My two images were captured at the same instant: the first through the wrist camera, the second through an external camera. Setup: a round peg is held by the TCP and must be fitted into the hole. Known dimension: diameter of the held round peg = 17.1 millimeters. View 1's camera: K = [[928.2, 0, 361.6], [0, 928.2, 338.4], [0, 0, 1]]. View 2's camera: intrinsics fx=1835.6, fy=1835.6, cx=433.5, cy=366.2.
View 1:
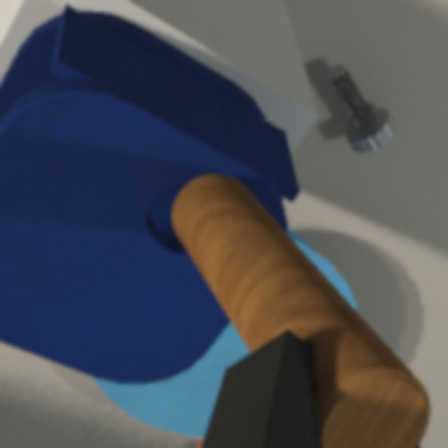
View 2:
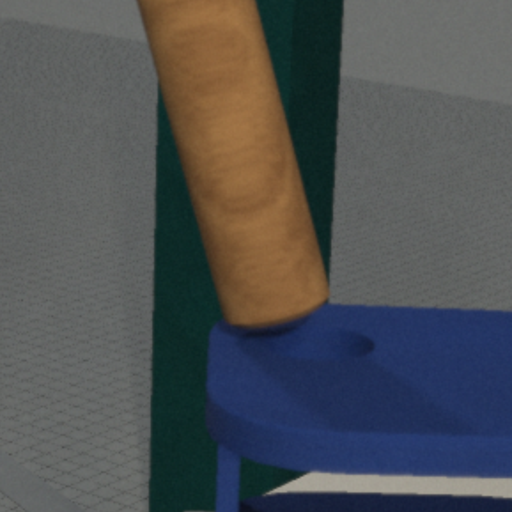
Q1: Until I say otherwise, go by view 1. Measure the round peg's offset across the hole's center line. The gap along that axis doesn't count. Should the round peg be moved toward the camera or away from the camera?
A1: away from the camera

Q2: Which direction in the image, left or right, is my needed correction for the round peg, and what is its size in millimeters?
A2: Left, 4.7 mm

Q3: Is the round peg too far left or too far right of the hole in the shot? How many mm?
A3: Right, 4.7 mm

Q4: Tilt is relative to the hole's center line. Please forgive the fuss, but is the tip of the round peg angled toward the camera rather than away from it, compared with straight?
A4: No

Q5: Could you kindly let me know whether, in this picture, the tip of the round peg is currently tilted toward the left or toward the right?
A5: The tip is tilted toward the left.

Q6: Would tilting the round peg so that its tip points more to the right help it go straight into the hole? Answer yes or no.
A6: yes

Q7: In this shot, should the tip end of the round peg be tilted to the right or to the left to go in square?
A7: It should be tilted to the right.
